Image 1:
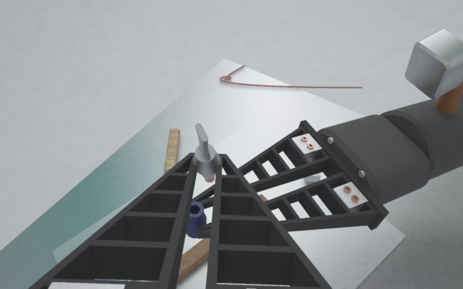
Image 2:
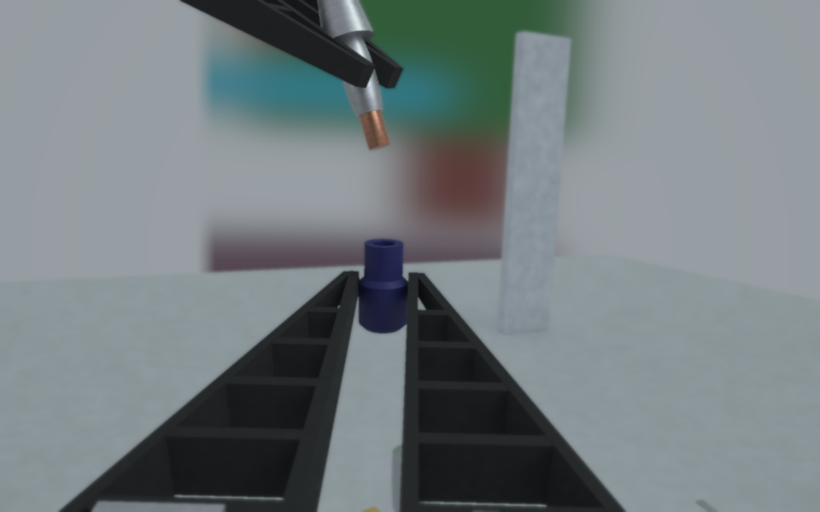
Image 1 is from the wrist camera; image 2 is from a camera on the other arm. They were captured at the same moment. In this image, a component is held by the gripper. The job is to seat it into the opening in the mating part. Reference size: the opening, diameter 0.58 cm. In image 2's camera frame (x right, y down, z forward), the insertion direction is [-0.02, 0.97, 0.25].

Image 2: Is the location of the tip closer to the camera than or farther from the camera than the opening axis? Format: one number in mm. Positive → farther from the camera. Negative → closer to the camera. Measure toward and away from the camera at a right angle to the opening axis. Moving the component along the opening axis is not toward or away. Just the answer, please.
-9

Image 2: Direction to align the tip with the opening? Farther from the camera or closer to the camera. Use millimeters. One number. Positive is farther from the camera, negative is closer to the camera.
+9

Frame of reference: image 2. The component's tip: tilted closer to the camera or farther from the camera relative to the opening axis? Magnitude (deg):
Closer, 12°

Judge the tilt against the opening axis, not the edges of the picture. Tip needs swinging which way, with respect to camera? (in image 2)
Away from the camera.

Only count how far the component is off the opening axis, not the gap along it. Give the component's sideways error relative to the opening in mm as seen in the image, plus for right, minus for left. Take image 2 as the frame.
-1 mm

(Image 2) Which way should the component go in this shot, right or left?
It should go right.
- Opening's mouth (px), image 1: [194, 209]
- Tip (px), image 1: [209, 177]
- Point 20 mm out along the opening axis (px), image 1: [193, 189]
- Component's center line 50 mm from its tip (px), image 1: [203, 144]
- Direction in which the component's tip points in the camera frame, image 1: [-0.01, 0.36, 0.93]
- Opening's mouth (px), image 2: [383, 243]
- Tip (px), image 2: [379, 147]
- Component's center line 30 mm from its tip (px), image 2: [344, 27]
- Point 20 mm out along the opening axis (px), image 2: [384, 168]
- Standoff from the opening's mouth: 26 mm
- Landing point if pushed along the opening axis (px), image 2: [378, 251]
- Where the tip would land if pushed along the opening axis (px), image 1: [209, 204]

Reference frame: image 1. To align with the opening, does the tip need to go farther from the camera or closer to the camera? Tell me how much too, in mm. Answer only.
Closer, 3 mm
